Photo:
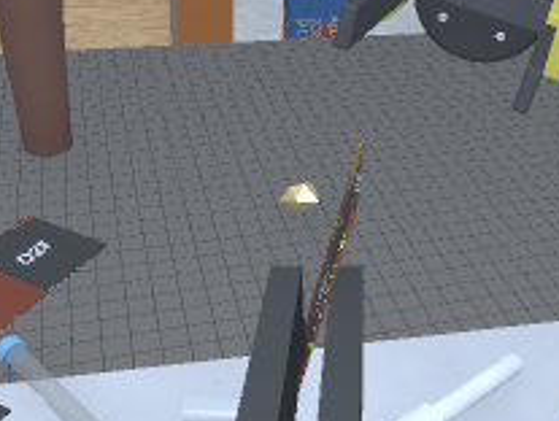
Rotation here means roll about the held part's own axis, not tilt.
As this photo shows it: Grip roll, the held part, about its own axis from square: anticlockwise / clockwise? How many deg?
Clockwise, 18°

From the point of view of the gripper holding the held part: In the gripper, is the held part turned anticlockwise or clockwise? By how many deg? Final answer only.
Clockwise, 18°

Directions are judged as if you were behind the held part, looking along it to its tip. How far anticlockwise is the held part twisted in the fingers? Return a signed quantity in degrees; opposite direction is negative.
-18
